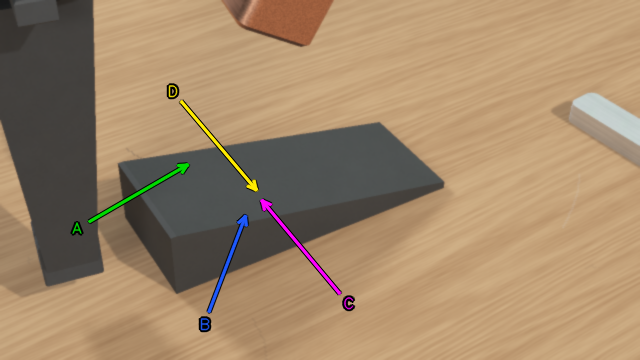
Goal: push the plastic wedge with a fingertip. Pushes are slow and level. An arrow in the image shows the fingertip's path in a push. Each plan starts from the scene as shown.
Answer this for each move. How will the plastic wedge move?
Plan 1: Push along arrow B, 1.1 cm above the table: It slides, and turns clockwise by about 10° (seen from above).
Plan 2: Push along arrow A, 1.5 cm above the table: It slides, and turns clockwise by about 20° (seen from above).
